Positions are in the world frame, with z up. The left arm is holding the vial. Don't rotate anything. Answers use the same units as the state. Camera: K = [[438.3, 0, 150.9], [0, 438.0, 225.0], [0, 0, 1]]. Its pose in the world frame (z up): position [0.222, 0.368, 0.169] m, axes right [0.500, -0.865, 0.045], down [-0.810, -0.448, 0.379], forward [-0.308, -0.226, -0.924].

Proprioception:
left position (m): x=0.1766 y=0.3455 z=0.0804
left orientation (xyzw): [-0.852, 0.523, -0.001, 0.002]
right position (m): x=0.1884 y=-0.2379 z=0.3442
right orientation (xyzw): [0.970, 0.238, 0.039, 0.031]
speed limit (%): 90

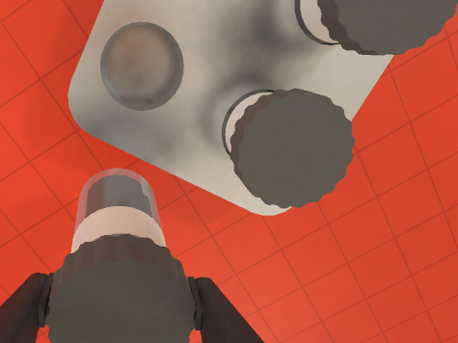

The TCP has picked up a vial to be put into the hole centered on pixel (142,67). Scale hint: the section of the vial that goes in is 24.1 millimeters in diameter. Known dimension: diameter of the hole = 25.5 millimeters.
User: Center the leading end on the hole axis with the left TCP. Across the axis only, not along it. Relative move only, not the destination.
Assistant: x=0.0391 y=0.0127 z=0.0000
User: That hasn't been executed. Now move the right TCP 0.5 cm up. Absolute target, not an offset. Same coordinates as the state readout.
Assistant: x=0.1884 y=-0.2379 z=0.3492
